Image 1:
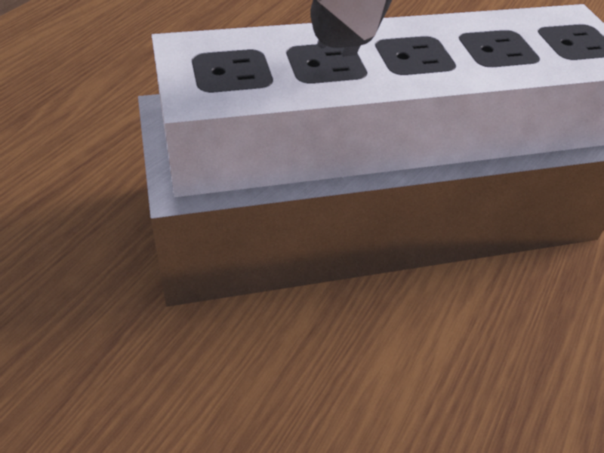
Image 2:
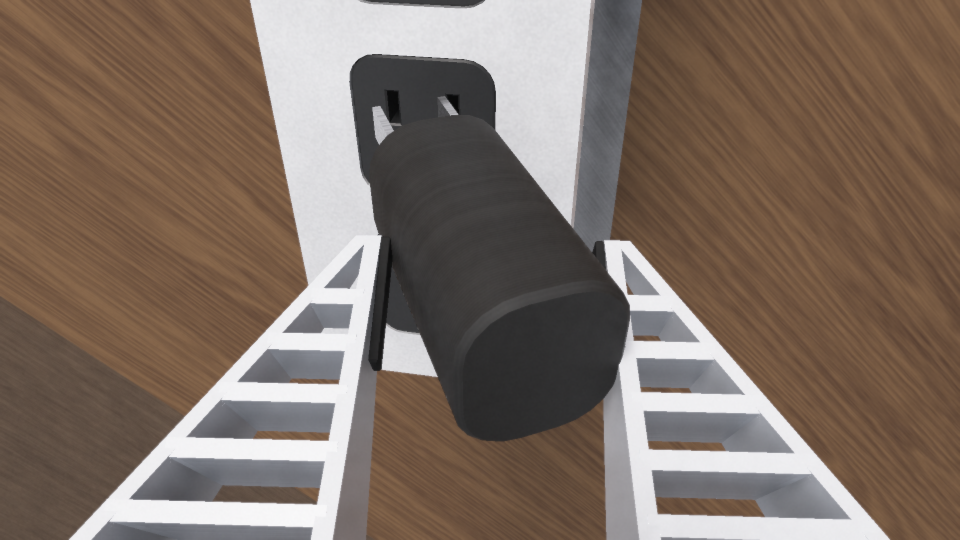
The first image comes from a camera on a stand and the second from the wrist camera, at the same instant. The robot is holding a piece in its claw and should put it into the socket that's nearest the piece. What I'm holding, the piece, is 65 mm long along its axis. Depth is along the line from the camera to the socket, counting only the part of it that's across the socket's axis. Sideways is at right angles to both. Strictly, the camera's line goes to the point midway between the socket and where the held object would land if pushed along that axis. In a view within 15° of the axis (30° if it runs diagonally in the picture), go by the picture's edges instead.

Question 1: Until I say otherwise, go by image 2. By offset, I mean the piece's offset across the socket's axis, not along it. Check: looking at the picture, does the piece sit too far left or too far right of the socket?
Too far left

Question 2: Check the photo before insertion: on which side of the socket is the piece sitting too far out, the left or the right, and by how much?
The left, 1.6 mm

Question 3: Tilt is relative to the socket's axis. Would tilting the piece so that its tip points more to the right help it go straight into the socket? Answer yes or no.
yes

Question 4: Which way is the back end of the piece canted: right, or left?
It's canted right.

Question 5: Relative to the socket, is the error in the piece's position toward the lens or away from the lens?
Toward the lens

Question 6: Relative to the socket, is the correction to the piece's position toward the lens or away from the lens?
Away from the lens
